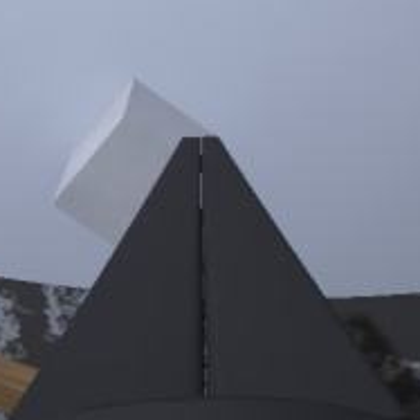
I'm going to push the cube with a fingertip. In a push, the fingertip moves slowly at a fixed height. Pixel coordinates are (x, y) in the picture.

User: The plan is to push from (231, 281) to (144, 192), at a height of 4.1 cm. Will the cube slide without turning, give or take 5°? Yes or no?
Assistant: Yes
